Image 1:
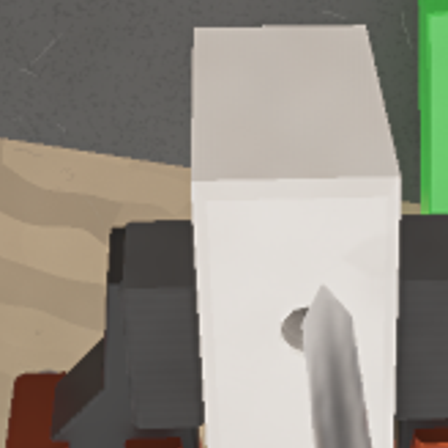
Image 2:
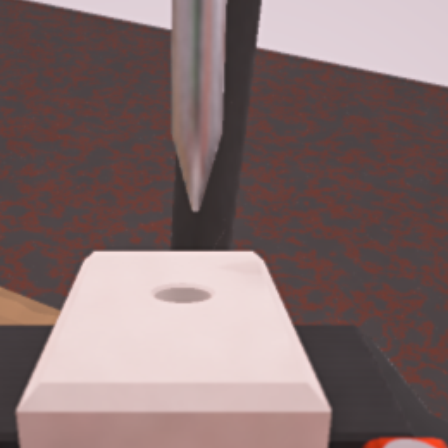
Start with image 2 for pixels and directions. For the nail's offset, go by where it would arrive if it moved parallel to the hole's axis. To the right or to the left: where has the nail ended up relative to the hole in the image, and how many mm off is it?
To the right, 1.3 mm

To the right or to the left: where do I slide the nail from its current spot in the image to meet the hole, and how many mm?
To the left, 1.3 mm

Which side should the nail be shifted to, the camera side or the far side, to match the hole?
The camera side, 9.2 mm.
